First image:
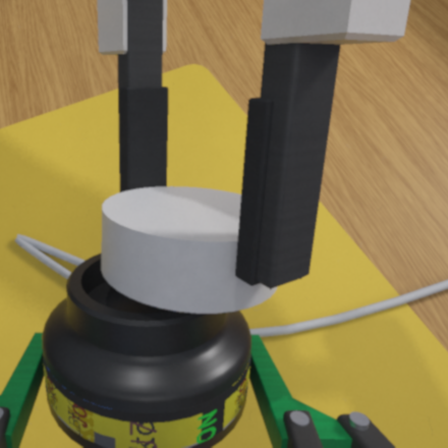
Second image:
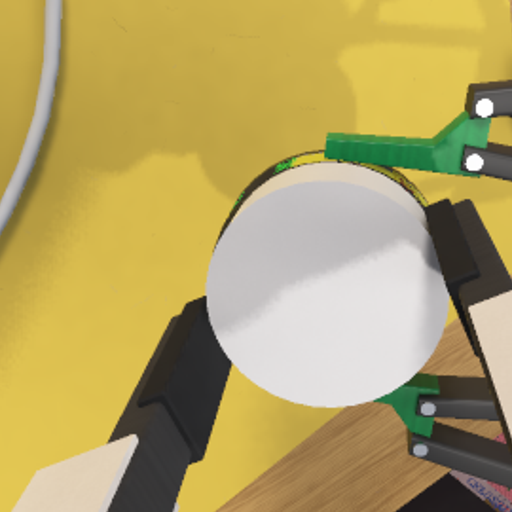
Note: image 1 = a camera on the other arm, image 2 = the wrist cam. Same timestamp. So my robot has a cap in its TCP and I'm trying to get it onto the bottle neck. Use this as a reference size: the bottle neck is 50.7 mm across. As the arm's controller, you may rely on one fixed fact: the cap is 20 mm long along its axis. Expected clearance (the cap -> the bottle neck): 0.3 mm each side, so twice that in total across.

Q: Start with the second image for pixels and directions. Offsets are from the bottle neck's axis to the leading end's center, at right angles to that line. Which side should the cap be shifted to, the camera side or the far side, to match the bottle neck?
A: The far side, 13.1 mm.
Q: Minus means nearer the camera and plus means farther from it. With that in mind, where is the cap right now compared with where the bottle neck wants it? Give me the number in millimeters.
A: -13.1 mm
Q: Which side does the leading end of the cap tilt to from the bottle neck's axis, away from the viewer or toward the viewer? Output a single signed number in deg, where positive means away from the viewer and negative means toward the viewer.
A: 2.4
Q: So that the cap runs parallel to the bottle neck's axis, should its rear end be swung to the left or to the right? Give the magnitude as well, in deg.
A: right, 1.7°
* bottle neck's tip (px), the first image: (146, 276)
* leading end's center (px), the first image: (187, 267)
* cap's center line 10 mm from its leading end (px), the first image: (190, 238)
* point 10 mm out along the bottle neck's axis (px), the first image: (146, 248)
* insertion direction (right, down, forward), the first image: [0.00, 0.95, 0.31]
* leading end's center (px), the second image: (331, 269)
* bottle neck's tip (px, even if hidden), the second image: (327, 311)
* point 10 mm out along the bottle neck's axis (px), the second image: (326, 328)
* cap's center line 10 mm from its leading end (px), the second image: (329, 283)
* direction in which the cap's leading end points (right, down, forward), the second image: [0.04, -0.29, 0.96]
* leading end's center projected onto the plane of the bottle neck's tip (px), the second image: (331, 264)
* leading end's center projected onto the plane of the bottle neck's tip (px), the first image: (187, 276)
